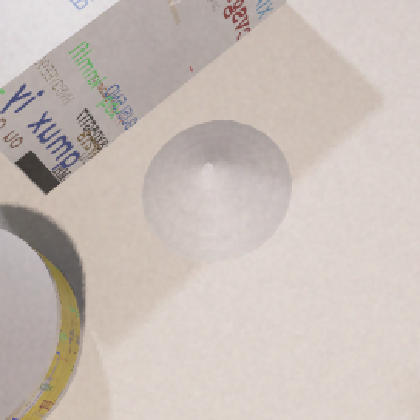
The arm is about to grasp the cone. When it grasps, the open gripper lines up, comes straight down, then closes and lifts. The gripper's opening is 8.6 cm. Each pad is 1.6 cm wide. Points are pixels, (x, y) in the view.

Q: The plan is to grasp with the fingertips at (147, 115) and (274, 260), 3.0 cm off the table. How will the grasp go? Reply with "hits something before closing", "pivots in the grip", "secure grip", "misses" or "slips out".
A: misses
